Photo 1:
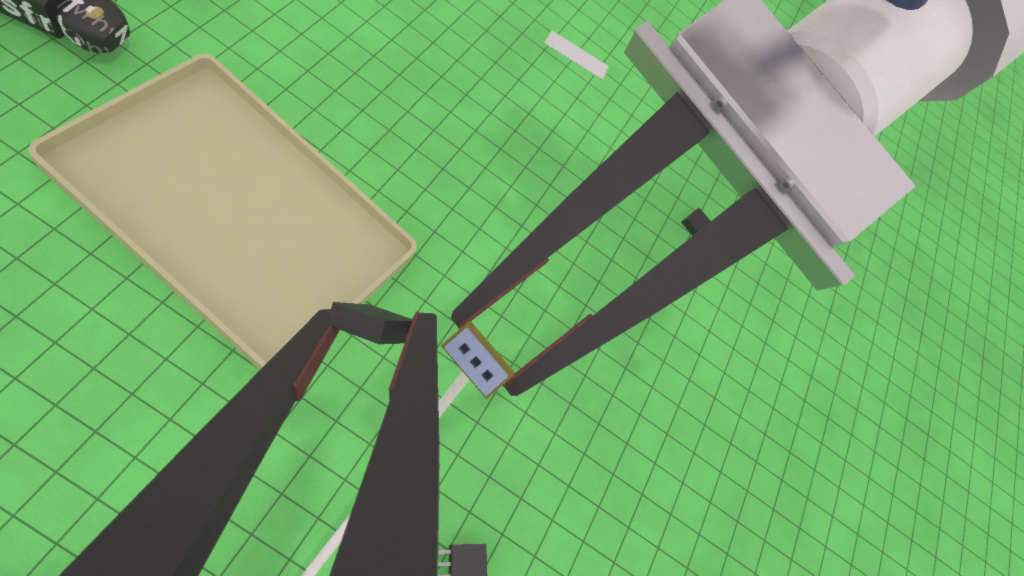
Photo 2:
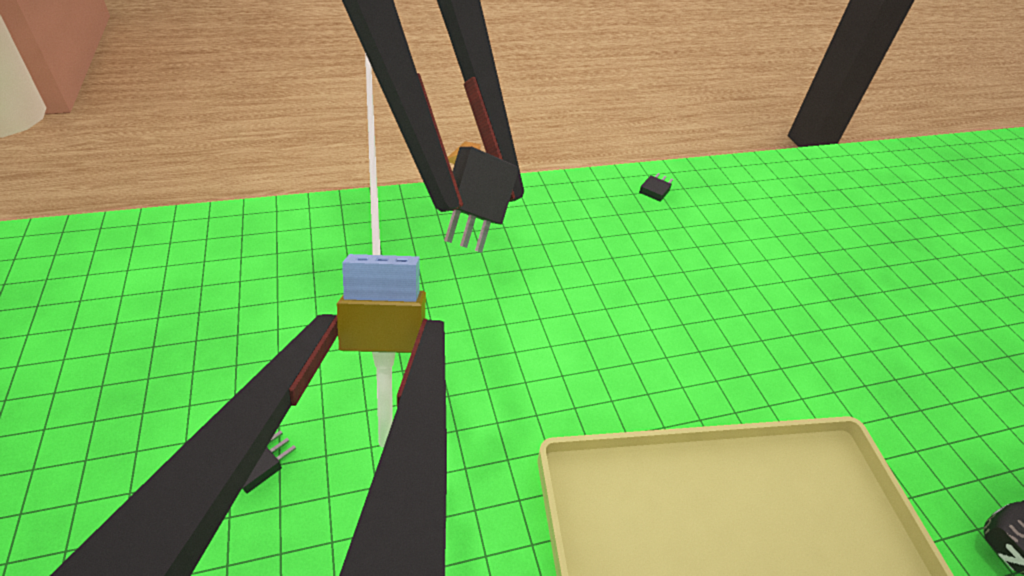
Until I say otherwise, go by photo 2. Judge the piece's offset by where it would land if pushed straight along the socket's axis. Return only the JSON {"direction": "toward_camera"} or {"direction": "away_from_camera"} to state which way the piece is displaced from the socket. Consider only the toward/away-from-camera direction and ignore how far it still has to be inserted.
{"direction": "away_from_camera"}

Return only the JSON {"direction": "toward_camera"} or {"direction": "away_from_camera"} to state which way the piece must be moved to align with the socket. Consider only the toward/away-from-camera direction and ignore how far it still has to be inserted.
{"direction": "toward_camera"}

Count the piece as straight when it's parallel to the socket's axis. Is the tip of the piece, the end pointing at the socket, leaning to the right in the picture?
No

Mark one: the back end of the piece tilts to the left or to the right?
right

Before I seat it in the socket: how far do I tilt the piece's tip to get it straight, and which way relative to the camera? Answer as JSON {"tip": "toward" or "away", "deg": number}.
{"tip": "away", "deg": 14.7}

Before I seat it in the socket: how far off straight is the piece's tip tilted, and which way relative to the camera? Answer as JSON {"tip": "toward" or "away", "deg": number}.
{"tip": "toward", "deg": 14.7}

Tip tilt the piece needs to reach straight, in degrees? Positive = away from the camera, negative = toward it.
+14.7°

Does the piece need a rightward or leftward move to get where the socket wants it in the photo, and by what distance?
Leftward, 21.4 mm
